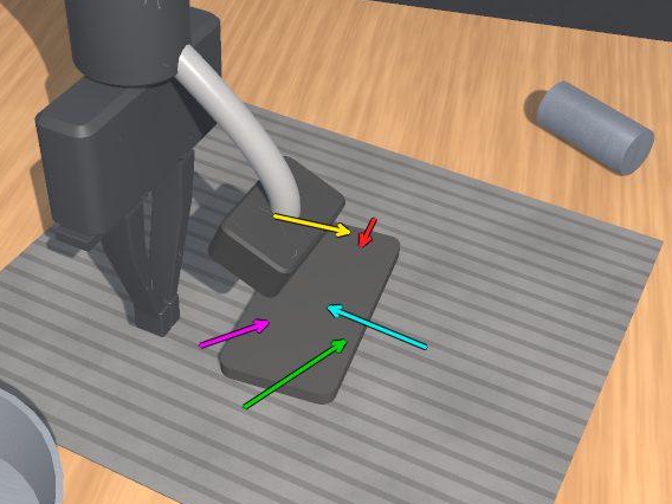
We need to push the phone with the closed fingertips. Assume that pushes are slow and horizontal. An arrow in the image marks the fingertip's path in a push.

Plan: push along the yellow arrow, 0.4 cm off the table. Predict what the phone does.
It slides, and turns clockwise by about 20° (seen from above).
